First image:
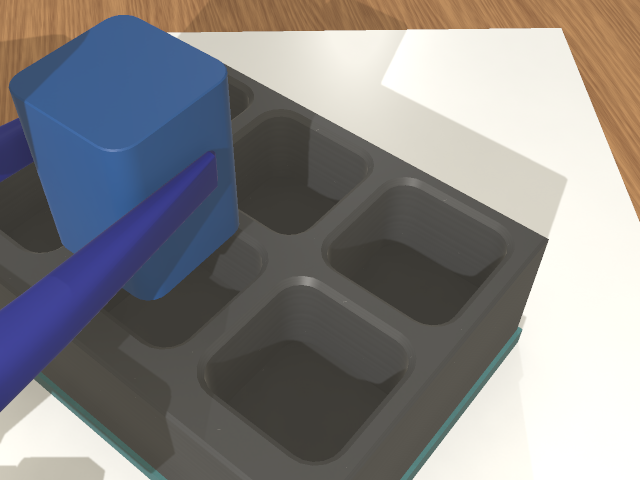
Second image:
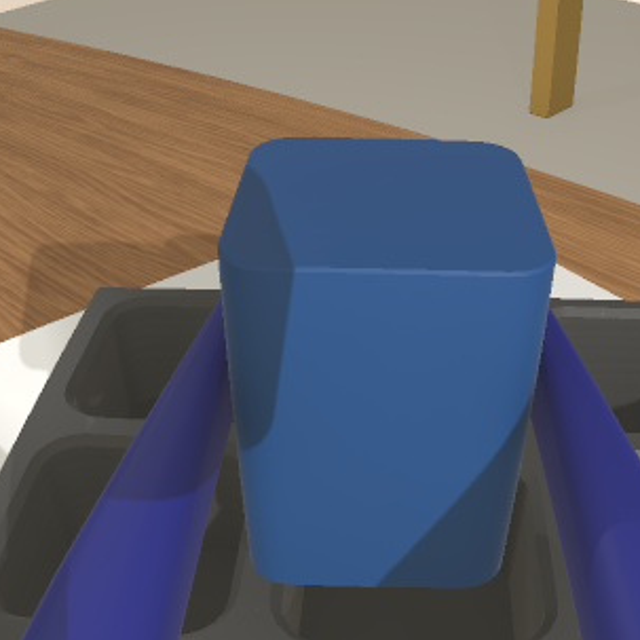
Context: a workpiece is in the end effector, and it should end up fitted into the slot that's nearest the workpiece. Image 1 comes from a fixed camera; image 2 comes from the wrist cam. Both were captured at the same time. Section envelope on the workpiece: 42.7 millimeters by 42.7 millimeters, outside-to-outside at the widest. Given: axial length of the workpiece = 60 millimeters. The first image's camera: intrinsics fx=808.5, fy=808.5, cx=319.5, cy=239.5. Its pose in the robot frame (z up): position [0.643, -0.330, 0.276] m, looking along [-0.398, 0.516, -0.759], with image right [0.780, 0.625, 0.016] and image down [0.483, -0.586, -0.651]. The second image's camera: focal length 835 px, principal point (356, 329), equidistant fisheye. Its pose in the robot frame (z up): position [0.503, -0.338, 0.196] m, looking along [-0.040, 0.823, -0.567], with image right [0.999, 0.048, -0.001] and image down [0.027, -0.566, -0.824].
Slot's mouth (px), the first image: (168, 264)
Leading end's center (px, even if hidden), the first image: (151, 230)
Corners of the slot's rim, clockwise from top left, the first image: (60, 272), (169, 189), (273, 256), (166, 354)
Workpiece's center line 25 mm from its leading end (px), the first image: (139, 173)
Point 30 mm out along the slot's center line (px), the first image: (154, 199)
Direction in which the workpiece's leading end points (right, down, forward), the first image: [-0.02, 0.65, 0.76]
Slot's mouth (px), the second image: (414, 538)
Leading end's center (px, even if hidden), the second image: (376, 495)
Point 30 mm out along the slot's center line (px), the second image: (422, 418)
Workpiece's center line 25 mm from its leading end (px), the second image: (380, 388)
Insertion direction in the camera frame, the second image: [0.00, 0.82, 0.57]
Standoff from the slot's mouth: 9.9 mm
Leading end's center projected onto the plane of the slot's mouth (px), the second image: (375, 531)
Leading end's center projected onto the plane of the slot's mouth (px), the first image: (155, 250)
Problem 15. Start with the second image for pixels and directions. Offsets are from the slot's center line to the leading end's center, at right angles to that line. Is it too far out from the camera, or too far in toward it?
Too far out from the camera, 1.4 mm.
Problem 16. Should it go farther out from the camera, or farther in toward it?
Farther in toward the camera, 1.4 mm.
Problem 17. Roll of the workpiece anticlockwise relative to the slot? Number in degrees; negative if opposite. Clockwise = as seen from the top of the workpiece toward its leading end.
+1
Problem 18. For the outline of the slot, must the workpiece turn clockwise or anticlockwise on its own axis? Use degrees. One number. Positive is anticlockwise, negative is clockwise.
-1
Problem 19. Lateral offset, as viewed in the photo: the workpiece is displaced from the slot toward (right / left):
Left
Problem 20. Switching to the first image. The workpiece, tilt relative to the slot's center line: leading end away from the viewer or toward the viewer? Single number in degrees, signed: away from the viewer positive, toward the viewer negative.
+1
